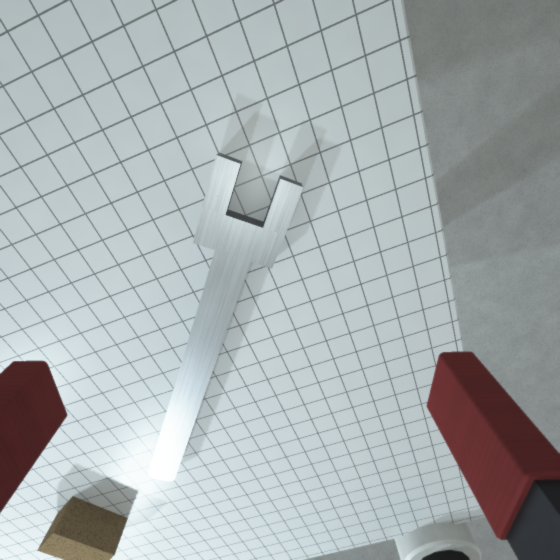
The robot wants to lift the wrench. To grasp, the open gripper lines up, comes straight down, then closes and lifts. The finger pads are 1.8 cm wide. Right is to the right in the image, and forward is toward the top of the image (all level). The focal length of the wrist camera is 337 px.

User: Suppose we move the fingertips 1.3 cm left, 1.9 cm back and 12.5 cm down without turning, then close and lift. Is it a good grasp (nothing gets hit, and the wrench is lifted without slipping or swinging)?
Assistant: No
